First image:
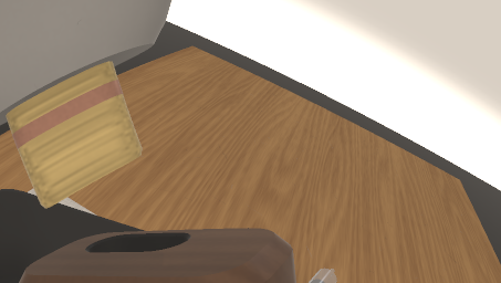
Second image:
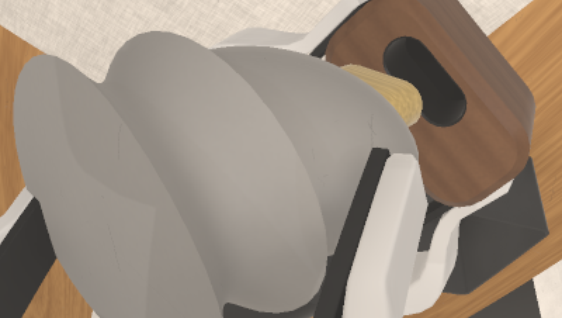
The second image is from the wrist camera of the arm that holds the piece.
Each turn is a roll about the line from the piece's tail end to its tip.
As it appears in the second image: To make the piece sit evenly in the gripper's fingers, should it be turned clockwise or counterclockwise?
counterclockwise

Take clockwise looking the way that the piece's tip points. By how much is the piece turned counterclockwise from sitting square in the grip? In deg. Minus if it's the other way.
-12

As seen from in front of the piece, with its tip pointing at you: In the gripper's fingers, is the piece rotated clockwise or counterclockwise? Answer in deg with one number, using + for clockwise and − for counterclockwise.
-12

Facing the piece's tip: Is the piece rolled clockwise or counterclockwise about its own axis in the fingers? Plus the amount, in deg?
12° counterclockwise
